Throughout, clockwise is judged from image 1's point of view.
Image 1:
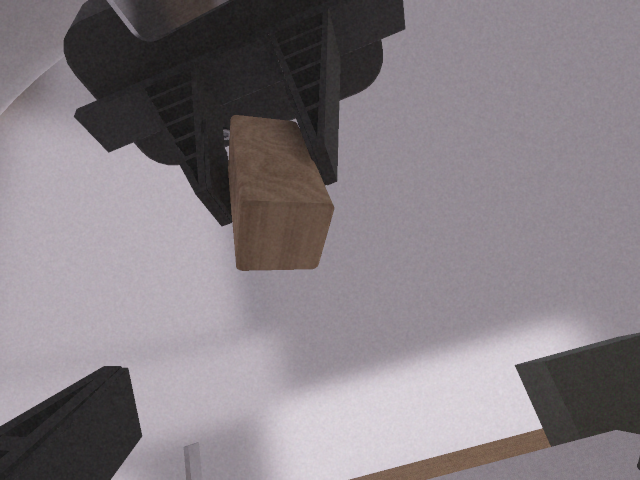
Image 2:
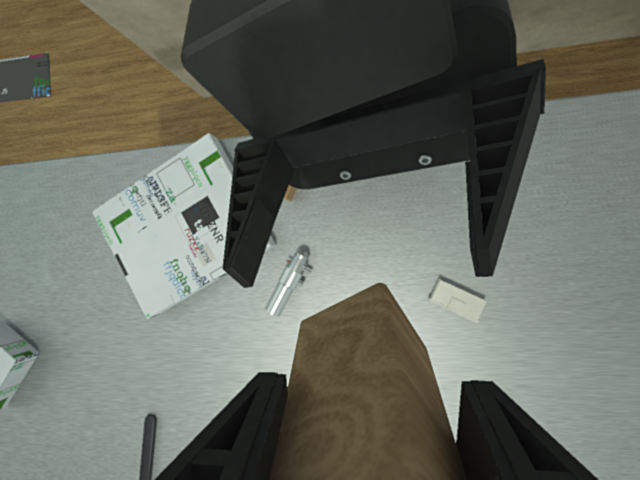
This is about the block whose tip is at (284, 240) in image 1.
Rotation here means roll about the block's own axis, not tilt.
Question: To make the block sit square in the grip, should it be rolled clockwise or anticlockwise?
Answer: Anticlockwise
